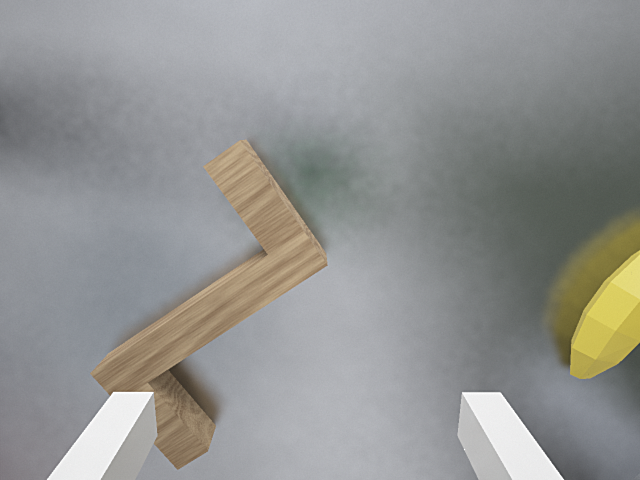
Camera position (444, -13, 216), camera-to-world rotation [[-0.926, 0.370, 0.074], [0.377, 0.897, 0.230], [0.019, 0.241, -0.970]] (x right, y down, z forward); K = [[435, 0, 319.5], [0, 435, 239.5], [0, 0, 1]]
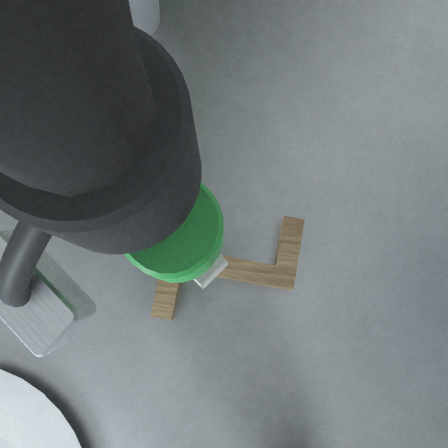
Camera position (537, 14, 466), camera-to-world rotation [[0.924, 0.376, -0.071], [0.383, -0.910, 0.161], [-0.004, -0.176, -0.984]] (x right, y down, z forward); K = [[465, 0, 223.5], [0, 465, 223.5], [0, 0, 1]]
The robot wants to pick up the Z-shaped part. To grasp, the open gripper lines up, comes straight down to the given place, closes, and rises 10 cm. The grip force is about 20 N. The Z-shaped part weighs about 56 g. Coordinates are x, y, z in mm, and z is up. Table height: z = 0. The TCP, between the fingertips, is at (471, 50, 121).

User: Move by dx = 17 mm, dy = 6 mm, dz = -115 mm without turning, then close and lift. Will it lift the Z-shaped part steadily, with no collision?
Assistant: No.
